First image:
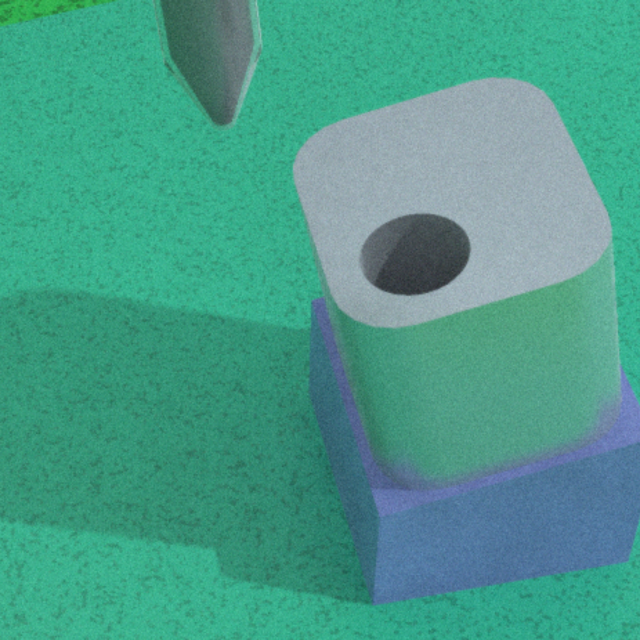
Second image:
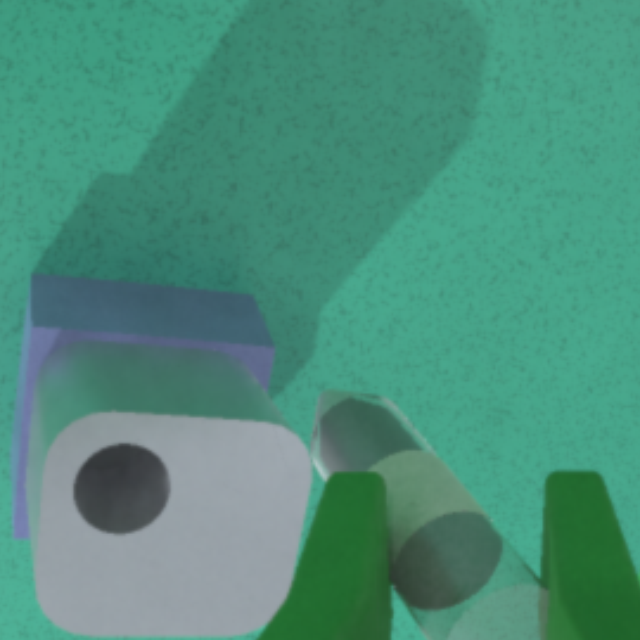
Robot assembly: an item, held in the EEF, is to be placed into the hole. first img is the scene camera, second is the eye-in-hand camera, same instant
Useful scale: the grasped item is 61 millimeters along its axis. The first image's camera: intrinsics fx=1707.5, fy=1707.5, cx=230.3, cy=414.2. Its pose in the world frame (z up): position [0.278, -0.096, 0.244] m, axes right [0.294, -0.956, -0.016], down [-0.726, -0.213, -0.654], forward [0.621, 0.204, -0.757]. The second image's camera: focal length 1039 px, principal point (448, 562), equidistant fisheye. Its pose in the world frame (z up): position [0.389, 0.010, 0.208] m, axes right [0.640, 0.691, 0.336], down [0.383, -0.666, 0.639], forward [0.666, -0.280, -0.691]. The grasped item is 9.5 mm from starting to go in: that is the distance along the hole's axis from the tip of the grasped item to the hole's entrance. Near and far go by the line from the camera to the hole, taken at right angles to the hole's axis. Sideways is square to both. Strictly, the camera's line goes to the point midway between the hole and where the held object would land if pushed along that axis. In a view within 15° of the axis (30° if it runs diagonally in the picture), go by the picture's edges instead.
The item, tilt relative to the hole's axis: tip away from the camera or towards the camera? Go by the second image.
towards
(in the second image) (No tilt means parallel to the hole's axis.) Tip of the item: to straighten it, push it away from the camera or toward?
Away
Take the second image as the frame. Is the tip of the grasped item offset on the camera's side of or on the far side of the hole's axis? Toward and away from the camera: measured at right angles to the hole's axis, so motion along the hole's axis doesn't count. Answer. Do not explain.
camera's side
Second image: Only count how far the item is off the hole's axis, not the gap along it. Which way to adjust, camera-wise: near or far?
Far.
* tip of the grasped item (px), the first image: (223, 123)
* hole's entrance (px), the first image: (414, 253)
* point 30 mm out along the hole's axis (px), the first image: (385, 101)
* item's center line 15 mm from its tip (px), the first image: (211, 42)
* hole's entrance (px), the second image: (122, 489)
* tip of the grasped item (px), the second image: (329, 399)
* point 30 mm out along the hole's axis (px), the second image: (148, 578)
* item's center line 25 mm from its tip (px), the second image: (387, 478)
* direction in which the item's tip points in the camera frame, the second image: [-0.41, -0.57, 0.71]
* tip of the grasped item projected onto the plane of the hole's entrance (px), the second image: (312, 379)
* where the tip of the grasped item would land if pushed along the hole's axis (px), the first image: (236, 167)
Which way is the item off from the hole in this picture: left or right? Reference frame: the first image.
left
